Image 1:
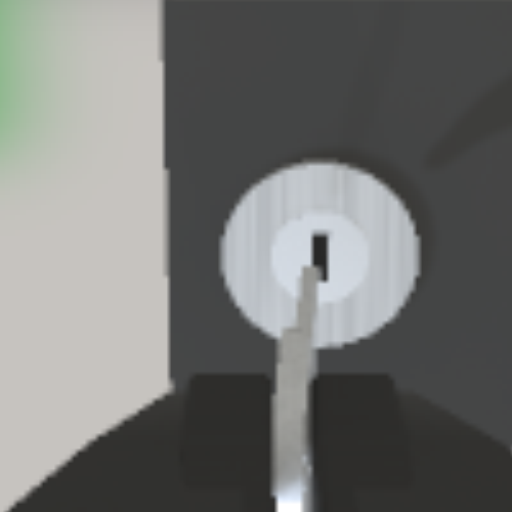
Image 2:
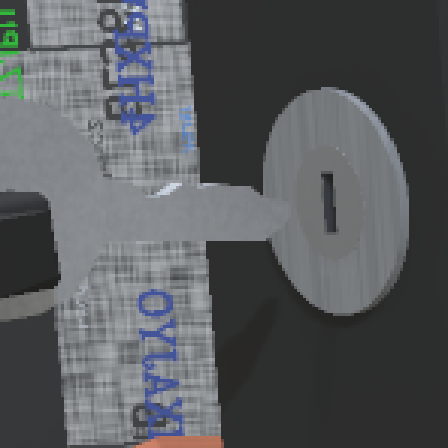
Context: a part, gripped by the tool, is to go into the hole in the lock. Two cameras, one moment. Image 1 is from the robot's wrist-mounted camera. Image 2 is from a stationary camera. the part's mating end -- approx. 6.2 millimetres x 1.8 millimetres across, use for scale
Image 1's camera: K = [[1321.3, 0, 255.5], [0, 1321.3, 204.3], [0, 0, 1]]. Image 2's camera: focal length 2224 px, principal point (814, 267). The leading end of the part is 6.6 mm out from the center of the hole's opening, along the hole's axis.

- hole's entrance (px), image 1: (319, 257)
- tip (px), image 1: (311, 277)
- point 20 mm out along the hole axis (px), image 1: (323, 324)
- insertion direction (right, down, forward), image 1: [0.03, -0.32, 0.95]
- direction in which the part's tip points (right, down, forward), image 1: [0.09, -0.43, 0.90]
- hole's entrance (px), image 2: (329, 202)
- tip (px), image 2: (283, 210)
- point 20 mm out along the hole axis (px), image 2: (163, 223)
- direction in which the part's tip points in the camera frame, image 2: [0.62, -0.02, 0.78]
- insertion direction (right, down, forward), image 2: [0.67, -0.13, 0.74]
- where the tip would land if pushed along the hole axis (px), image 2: (336, 203)
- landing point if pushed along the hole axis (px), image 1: (310, 257)
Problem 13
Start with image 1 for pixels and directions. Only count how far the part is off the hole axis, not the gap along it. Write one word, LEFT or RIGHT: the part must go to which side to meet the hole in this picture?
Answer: RIGHT
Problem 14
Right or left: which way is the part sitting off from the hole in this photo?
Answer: left
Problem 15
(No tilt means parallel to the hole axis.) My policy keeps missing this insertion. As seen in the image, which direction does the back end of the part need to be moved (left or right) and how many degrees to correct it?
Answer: Right, 4 degrees
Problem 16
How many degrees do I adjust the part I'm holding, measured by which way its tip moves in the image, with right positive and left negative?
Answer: -4°
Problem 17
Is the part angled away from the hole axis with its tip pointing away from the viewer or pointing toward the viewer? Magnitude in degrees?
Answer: 6 degrees toward
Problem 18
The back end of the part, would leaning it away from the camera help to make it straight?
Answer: No
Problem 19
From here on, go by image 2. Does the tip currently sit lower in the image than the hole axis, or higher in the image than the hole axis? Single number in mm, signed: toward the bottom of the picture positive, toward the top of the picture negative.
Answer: 0.2
